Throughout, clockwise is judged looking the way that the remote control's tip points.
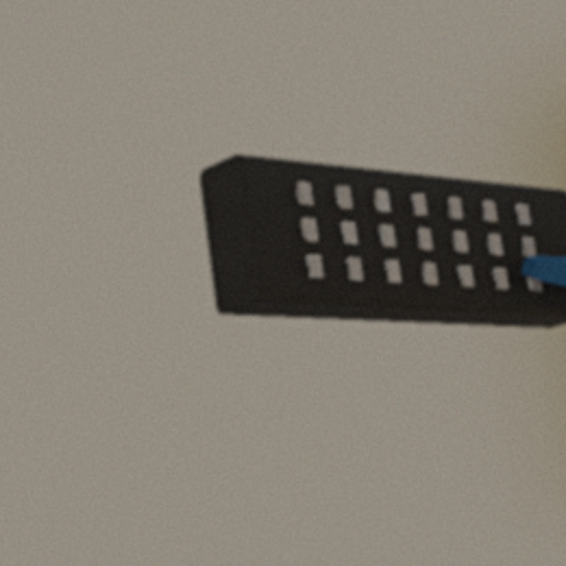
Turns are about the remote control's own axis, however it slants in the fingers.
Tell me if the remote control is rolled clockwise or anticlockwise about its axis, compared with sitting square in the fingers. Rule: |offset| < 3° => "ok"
clockwise
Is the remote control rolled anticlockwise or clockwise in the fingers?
clockwise
